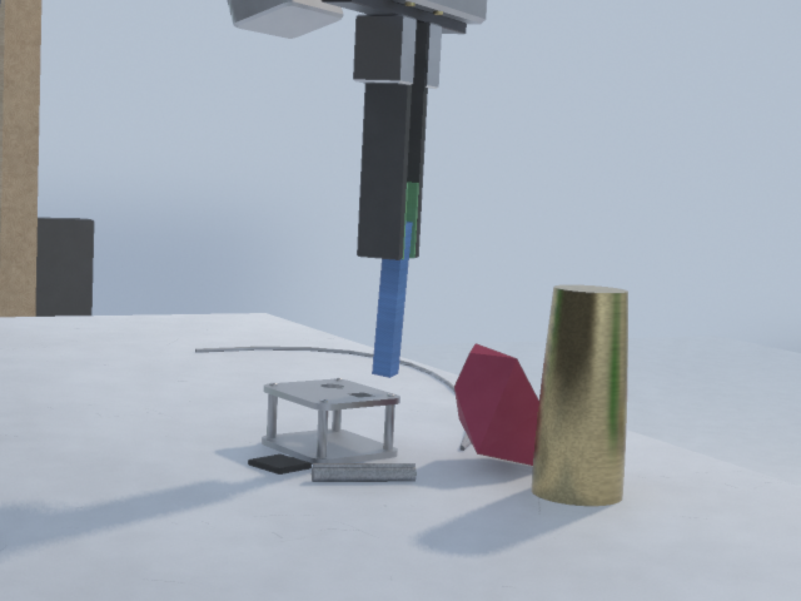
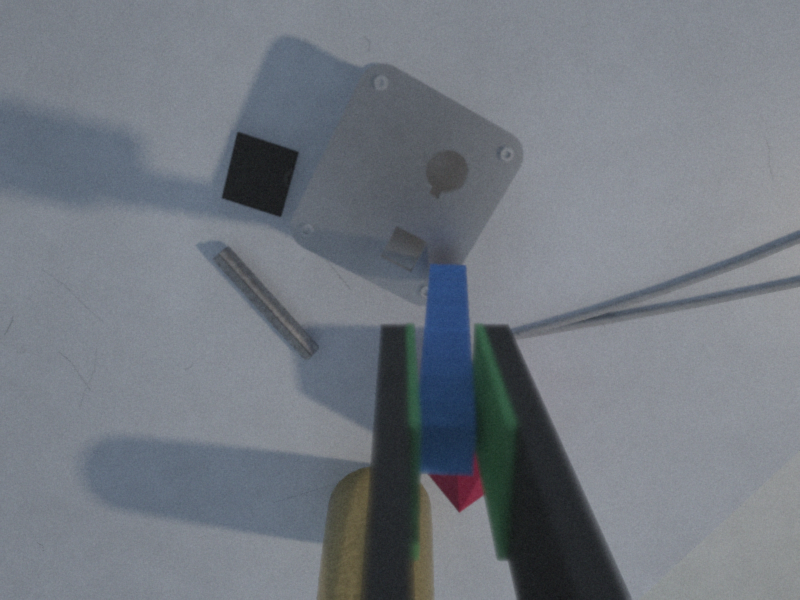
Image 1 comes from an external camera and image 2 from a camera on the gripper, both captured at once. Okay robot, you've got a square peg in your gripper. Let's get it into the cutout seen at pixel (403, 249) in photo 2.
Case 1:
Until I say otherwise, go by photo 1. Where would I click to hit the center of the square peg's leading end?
[385, 374]
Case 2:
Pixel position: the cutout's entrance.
[361, 395]
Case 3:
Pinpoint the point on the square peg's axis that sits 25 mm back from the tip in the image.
[389, 326]
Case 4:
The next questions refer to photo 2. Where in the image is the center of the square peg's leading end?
[447, 281]
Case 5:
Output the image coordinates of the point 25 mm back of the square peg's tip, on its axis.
[446, 318]
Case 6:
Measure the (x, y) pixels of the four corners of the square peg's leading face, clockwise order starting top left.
[430, 264], [466, 264], [464, 297], [429, 296]
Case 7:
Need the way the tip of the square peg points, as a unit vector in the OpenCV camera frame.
[0.08, -0.40, 0.91]
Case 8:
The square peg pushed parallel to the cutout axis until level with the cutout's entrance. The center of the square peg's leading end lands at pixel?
[445, 271]
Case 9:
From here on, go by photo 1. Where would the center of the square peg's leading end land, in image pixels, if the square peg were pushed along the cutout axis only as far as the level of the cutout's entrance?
[384, 393]
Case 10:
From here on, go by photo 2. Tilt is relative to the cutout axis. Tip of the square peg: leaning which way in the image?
Right
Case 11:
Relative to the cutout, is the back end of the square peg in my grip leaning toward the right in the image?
No
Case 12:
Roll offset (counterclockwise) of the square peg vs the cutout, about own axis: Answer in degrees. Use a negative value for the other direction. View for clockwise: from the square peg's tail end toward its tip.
28
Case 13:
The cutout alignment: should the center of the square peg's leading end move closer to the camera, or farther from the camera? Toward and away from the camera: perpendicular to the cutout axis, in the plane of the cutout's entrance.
Closer
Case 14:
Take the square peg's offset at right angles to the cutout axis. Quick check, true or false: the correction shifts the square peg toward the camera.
True
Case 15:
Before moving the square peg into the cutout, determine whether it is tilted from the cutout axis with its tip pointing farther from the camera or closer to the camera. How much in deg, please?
4° closer
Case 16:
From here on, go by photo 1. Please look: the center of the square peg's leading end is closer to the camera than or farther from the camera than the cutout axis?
Farther
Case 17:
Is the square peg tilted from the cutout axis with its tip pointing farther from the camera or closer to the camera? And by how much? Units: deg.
6° farther
